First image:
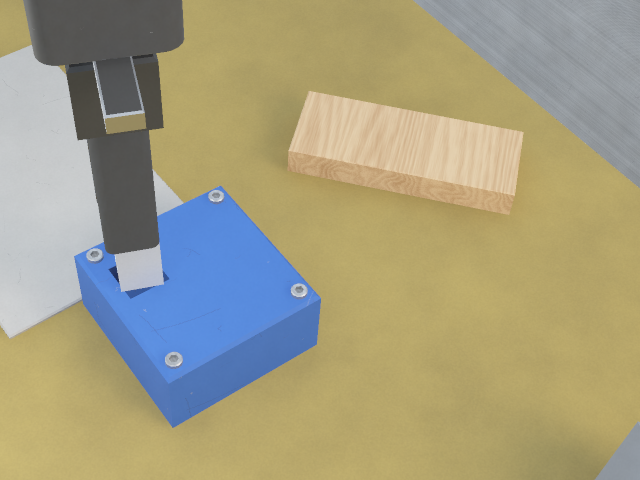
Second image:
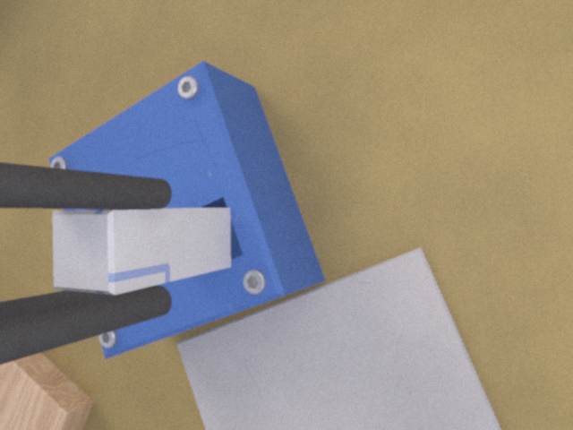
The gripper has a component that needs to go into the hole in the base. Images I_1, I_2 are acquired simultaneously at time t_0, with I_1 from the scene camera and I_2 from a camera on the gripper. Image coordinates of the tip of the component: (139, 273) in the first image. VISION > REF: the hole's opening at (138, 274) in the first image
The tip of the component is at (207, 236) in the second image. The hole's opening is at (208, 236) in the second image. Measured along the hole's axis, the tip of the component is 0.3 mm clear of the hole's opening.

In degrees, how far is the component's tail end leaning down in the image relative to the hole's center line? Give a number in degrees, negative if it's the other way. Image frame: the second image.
1
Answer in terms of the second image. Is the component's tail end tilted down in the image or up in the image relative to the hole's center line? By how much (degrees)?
1° down
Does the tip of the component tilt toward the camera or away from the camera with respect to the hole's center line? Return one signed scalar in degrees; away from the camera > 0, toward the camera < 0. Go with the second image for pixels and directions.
0
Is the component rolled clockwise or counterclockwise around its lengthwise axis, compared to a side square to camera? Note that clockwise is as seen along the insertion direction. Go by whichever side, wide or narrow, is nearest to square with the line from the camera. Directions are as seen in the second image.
Clockwise
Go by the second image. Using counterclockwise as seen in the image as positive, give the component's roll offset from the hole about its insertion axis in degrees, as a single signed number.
-22
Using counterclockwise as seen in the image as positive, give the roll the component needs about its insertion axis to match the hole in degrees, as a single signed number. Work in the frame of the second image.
22
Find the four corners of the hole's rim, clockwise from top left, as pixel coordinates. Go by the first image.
(108, 269), (146, 250), (169, 278), (130, 299)
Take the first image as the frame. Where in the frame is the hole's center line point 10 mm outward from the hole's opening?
(136, 255)
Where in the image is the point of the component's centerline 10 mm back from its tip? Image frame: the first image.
(137, 254)
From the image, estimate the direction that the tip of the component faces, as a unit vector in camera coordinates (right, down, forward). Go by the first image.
[-0.04, 0.65, 0.76]
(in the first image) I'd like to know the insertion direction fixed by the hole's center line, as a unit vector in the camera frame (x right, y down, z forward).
[-0.06, 0.64, 0.77]
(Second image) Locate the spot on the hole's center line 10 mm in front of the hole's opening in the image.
(184, 238)
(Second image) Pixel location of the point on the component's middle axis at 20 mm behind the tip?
(155, 242)
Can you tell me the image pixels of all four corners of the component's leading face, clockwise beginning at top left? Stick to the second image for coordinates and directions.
(185, 210), (229, 210), (229, 263), (186, 261)
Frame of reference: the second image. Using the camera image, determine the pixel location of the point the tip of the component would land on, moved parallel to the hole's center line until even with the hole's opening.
(207, 236)
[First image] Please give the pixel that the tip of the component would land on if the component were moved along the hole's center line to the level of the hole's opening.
(139, 273)
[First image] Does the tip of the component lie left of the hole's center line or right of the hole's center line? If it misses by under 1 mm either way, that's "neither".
neither
